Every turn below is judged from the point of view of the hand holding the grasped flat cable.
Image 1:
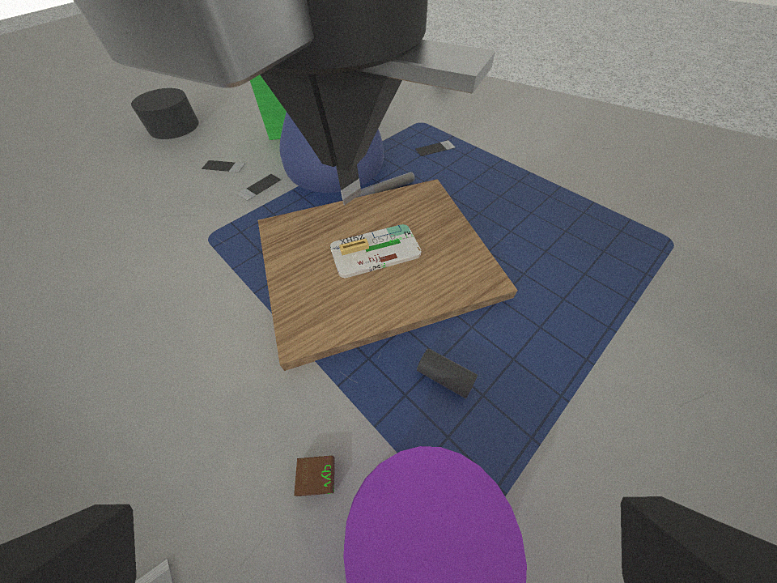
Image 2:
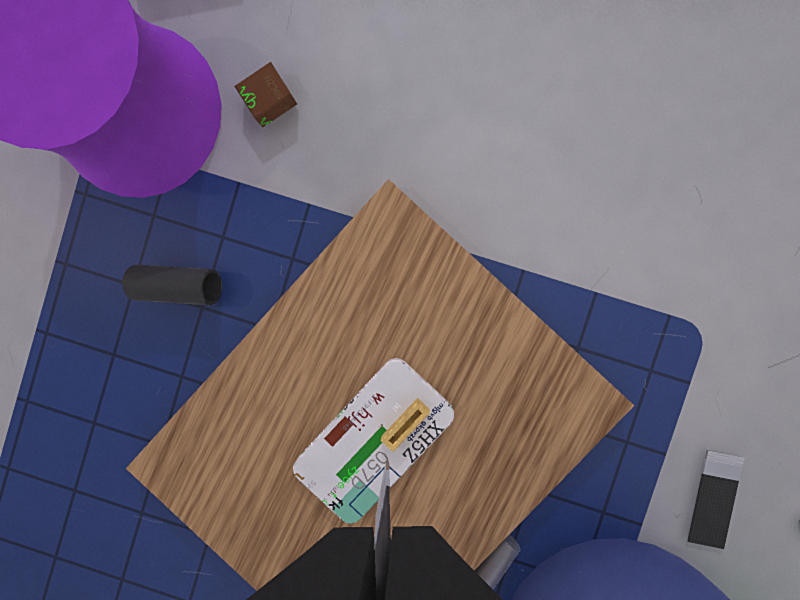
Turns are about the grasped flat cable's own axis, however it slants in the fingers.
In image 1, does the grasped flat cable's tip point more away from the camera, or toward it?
Away
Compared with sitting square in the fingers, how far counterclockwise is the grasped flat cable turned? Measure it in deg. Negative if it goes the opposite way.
-12
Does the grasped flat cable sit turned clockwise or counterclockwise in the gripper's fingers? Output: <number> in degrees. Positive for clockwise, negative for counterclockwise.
12
